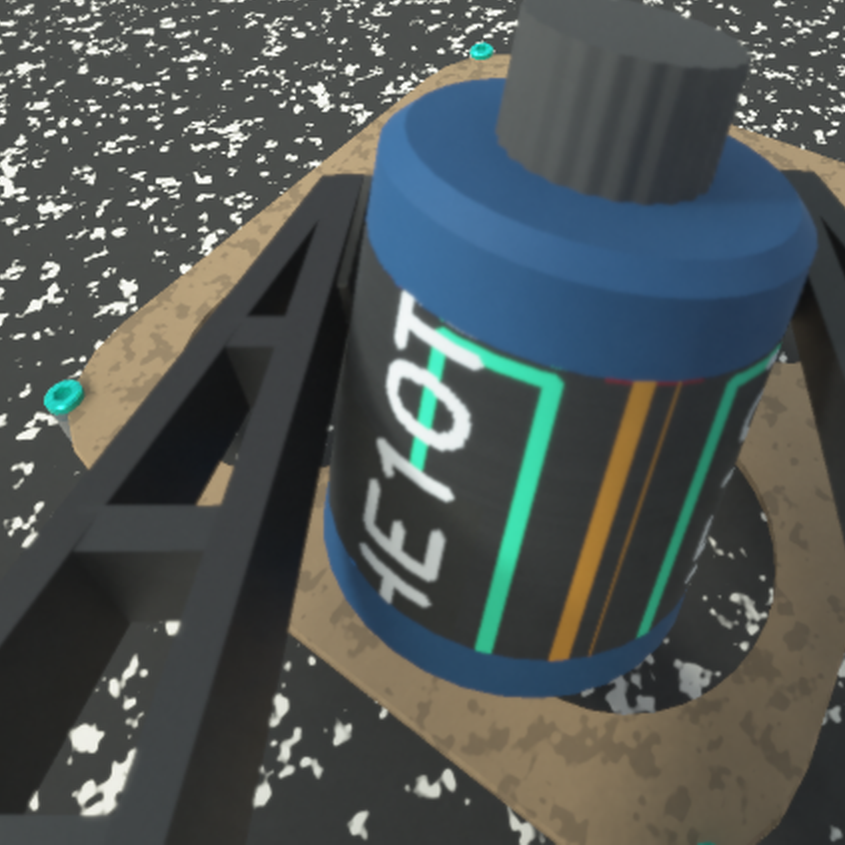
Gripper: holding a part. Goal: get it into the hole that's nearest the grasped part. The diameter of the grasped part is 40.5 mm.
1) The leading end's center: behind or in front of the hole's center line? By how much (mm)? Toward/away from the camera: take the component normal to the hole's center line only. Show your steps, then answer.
Leading end at (506, 529), hole at (617, 532)
Gap along the axis ≈ 18.1 mm
Pushed straight in, it lands at (513, 598)
Its miss has a component of 66.4 px toward the viewer
Scale that way ≈ 7.93 px/mm
Offset = 66.4 / 7.93 = 8.4 mm
Answer: in front, 8.4 mm

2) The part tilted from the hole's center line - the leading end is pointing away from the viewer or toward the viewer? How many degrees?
toward, 17°

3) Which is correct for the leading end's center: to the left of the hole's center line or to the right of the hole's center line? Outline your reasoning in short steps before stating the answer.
Leading end at (506, 529), hole at (617, 532)
Gap along the axis ≈ 18.1 mm
Pushed straight in, it lands at (513, 598)
Its miss has a component of 104.0 px to the left
Scale that way ≈ 7.73 px/mm
Offset = 104.0 / 7.73 = 13.5 mm
Answer: left

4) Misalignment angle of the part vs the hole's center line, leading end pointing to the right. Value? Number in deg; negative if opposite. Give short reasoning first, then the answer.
Leading end at (506, 529)
50 mm back along its center line: (611, 122)
If it were straight, that would be at (476, 209)
The difference has a component of 130.7 px to the right
At about 12.14 px/mm, that's 130.7 / 12.14 = 10.8 mm
Its upper end leans asin(10.8 / 50) = 12° that way, so its leading end points to the left
Answer: -12

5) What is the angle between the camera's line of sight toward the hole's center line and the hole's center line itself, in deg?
26°

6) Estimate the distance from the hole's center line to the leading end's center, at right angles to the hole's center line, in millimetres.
15.9 mm

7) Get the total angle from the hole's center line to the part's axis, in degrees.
21°
